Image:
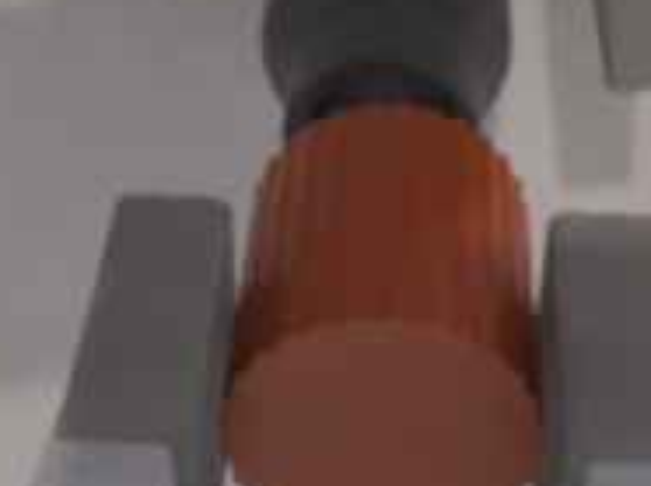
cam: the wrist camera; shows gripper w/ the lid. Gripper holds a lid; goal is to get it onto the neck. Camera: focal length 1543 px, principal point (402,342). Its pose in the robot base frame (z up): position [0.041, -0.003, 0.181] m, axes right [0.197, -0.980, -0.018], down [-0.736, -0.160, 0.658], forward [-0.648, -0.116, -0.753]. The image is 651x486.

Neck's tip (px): (381,147)
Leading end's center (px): (390,221)
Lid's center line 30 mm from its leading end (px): (381,439)
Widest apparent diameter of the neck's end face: 193 px
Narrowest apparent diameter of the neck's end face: 161 px
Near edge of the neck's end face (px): (385,62)
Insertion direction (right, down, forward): [0.02, -0.66, 0.75]
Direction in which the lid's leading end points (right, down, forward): [0.02, -0.65, 0.76]
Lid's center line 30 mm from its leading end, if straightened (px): (381,440)
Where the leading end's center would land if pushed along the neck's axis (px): (393,150)
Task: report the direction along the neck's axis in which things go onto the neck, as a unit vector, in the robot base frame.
[0.00, 0.00, -1.00]
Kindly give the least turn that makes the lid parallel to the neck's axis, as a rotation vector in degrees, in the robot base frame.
[0, 0, 0]
